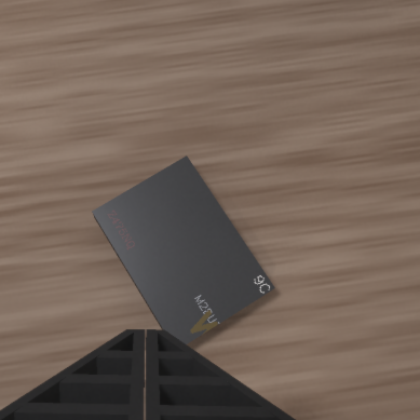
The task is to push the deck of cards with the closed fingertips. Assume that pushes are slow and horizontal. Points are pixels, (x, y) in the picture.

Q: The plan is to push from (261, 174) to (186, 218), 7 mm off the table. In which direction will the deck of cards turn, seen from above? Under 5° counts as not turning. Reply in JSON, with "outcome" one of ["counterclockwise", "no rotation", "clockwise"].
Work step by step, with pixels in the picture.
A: In the picture, it goes mostly left.
The center of mass is at (180, 251).
The push's line passes above the center of mass.
Pushing left, above the center of mass, turns it counterclockwise.
Answer: {"outcome": "counterclockwise"}
